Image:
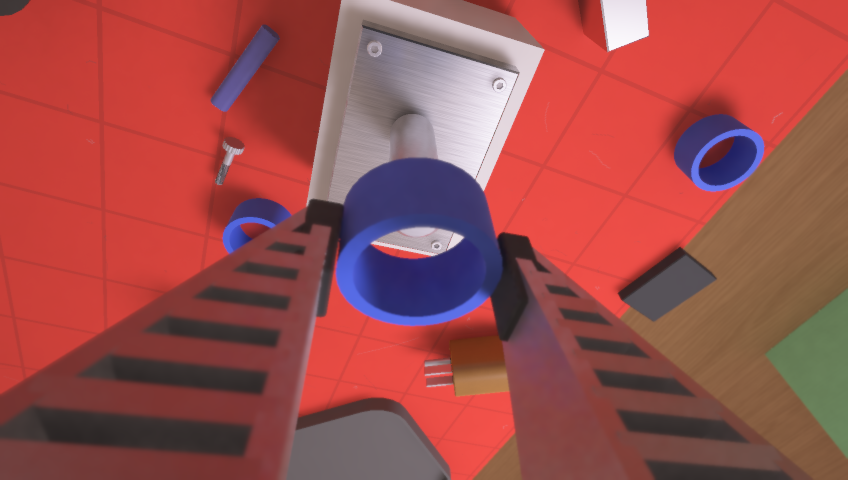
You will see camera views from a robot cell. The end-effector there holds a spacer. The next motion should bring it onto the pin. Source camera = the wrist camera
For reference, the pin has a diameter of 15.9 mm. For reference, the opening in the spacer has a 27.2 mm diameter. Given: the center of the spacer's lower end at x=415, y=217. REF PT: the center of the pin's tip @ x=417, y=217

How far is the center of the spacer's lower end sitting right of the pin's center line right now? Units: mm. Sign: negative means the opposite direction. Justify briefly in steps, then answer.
Leading end at x=415, y=217, pin at x=417, y=217
Gap along the axis ≈ 12.7 mm
Pushed straight on, it lands at x=414, y=189
Its miss has a component of 1.4 px left
Scale that way ≈ 3.83 px/mm
Offset = 1.4 / 3.83 = 0.4 mm
Final answer: -0.4

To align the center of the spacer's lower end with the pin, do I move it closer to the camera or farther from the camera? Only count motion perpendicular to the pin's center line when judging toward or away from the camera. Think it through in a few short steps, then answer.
Leading end at x=415, y=217, pin at x=417, y=217
Gap along the axis ≈ 12.7 mm
Pushed straight on, it lands at x=414, y=189
Its miss has a component of 28.0 px closer to the camera
Scale that way ≈ 3.23 px/mm
Offset = 28.0 / 3.23 = 8.7 mm
Final answer: farther

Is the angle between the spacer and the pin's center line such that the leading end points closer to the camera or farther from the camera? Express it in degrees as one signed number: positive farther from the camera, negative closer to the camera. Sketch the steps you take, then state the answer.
If it were straight, the spacer would be seen about 34° from end-on
It's seen about 41° from end-on
Its rear end leans 41 - 34 = 7° farther from the camera, so its leading end points closer to the camera
Final answer: -7

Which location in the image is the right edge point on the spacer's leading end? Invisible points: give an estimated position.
x=487, y=213

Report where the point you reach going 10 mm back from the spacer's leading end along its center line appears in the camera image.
x=417, y=248

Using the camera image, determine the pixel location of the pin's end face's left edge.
x=393, y=218

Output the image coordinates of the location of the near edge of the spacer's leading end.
x=412, y=156

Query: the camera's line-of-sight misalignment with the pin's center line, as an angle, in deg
34

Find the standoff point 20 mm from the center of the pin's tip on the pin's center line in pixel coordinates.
x=420, y=266

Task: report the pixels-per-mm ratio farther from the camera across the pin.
3.1

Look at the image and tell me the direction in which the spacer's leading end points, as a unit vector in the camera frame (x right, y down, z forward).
[-0.06, -0.69, 0.72]

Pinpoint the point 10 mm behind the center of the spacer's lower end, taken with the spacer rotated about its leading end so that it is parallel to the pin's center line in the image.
x=417, y=244

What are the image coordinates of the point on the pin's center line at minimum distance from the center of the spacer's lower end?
x=418, y=247
